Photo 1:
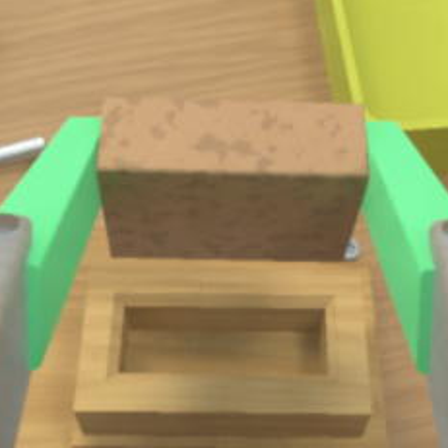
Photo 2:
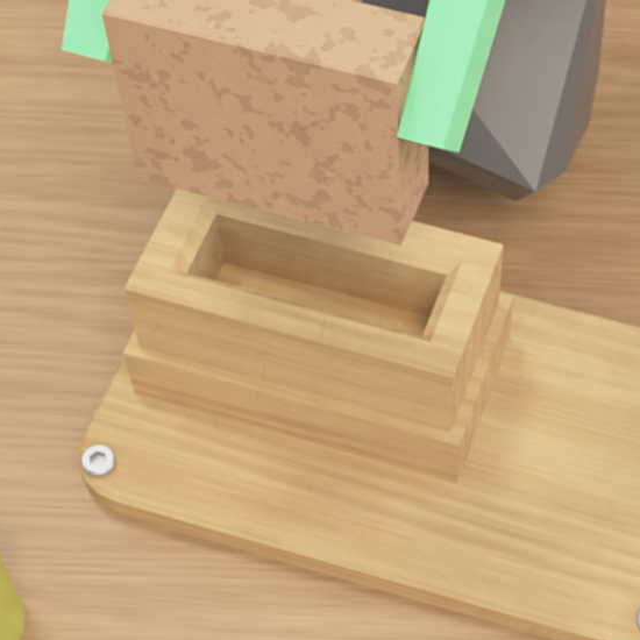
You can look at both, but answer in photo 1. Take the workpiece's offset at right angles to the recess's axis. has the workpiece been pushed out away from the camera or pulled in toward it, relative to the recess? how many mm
pushed out away from the camera, 8 mm
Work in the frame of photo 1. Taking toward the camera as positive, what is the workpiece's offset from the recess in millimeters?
-8 mm
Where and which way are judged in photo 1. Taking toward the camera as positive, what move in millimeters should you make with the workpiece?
8 mm
